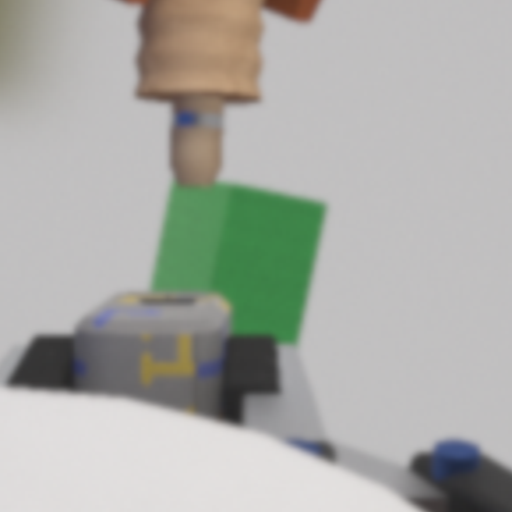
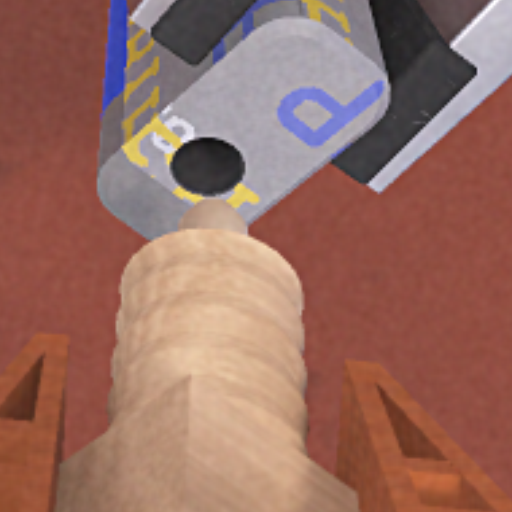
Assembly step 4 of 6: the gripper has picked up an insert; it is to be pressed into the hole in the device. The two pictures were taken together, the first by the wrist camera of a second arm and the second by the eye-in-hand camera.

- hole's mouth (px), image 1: [168, 301]
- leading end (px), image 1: [194, 186]
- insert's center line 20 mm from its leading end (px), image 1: [200, 32]
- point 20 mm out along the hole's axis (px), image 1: [168, 151]
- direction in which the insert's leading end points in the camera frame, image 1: [-0.03, 0.99, 0.13]
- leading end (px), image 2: [213, 215]
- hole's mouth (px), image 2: [207, 167]
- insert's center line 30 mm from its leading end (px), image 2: [205, 463]
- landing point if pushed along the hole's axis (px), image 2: [209, 123]
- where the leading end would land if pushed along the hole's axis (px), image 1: [194, 305]
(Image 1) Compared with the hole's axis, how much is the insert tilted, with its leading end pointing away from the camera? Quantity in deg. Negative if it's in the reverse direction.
-3
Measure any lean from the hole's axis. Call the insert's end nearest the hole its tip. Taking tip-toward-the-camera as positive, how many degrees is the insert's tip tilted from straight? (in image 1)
3 degrees
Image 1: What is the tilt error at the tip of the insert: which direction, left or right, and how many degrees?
Left, 2°
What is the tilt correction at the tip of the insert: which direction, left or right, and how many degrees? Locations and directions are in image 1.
Right, 2°
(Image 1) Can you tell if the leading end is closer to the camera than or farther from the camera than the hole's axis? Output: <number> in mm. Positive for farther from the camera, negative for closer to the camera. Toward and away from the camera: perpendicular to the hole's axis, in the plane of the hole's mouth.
-5
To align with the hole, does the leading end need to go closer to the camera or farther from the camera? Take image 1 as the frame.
farther
